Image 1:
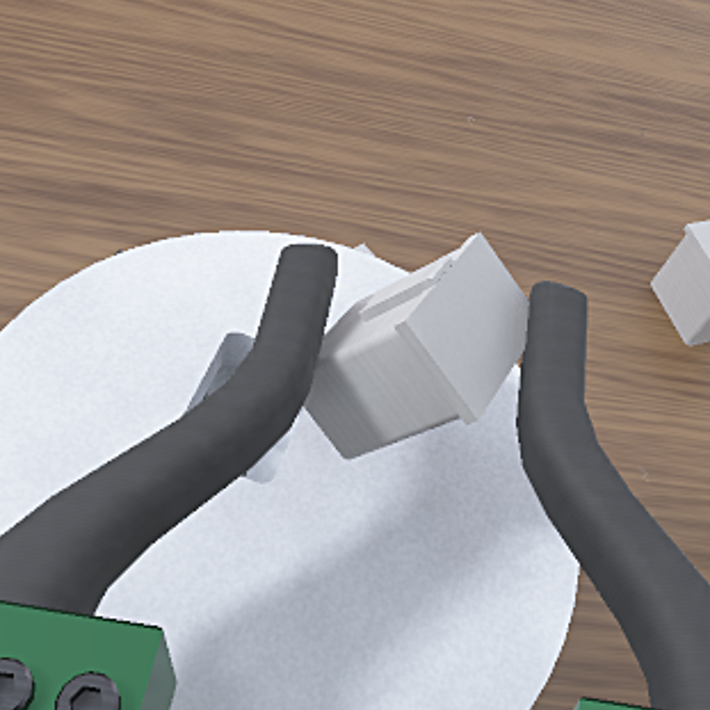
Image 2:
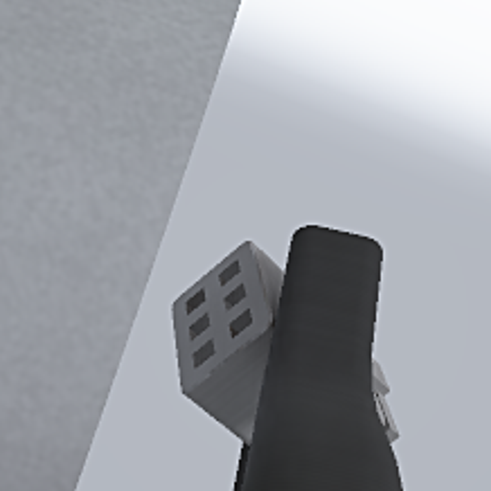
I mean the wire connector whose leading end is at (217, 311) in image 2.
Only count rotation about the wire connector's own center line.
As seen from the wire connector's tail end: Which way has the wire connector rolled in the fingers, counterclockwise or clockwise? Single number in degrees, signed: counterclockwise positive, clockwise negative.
-26
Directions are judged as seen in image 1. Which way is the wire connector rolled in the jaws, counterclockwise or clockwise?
clockwise
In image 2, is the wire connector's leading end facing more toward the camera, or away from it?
toward
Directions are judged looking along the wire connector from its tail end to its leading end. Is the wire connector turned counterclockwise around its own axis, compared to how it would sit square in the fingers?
no
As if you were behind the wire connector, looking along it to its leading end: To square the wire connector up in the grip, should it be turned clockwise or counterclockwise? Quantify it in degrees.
counterclockwise, 26 degrees
